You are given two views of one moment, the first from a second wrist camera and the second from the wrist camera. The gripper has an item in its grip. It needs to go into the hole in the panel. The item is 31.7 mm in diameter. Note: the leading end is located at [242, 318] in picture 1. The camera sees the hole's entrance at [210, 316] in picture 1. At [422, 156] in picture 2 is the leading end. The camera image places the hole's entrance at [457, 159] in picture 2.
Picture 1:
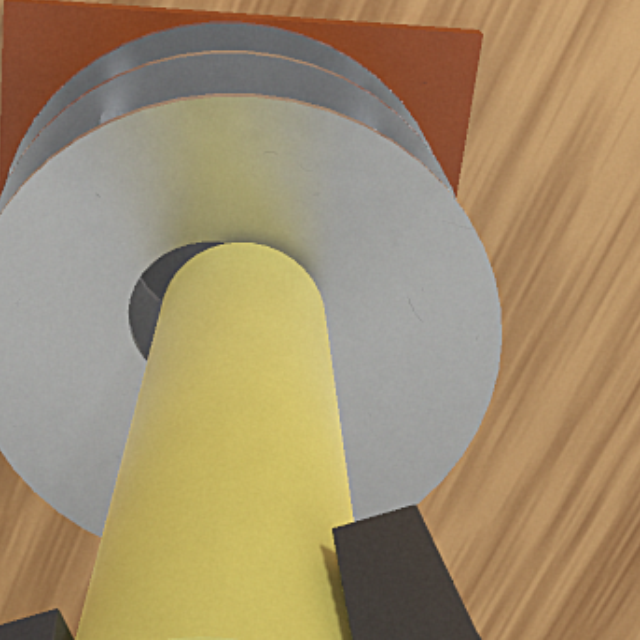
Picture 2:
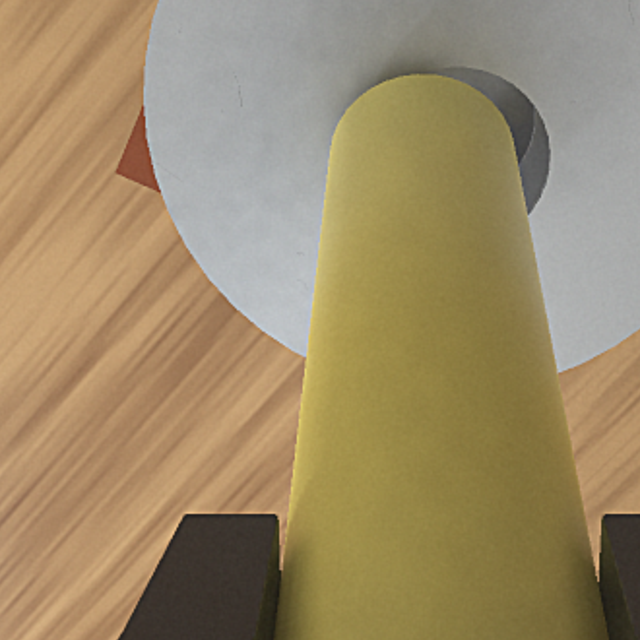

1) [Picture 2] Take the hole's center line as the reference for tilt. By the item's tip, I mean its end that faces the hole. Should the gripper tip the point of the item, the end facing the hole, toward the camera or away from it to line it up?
Away from it
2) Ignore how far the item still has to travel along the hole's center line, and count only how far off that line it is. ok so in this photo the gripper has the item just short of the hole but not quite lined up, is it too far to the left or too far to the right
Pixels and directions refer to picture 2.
too far to the left
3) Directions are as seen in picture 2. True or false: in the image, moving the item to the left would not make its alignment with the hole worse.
False
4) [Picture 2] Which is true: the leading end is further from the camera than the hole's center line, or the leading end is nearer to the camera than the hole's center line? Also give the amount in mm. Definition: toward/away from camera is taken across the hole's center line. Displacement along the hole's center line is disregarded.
Nearer, 1.7 mm
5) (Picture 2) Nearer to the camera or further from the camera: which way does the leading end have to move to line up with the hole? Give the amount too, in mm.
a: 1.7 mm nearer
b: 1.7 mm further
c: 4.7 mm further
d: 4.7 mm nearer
b
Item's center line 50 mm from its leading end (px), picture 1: [236, 431]
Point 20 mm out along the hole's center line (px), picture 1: [213, 371]
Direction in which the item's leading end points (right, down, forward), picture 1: [0.12, -0.17, 0.98]
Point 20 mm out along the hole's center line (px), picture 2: [461, 192]
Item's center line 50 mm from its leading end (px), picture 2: [428, 314]
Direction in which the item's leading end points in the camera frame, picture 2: [-0.01, -0.48, 0.88]
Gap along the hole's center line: 2.7 mm
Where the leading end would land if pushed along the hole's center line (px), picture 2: [422, 152]
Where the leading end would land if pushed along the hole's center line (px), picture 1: [242, 312]
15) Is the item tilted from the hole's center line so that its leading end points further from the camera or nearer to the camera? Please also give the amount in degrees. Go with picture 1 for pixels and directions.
Further, 10°
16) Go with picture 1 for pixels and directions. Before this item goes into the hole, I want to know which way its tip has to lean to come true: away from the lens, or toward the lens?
Toward the lens
